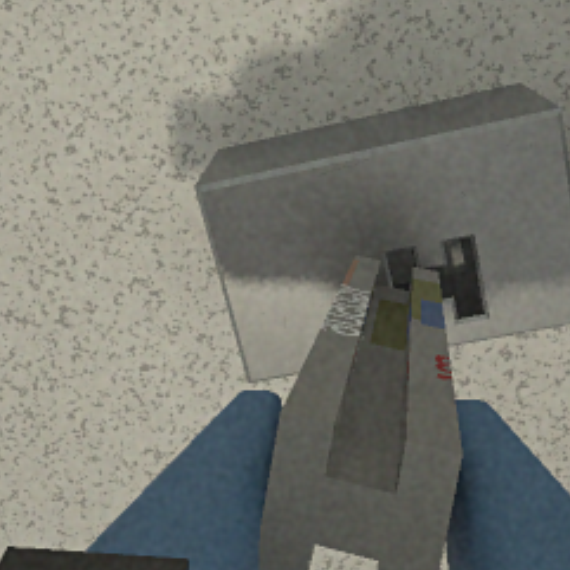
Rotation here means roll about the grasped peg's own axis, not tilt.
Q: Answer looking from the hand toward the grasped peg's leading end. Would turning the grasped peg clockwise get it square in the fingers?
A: no
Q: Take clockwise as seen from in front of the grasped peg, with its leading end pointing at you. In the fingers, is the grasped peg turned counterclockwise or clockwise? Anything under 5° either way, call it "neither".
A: counterclockwise
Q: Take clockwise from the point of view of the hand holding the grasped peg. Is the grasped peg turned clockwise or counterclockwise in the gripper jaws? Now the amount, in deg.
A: clockwise, 9°
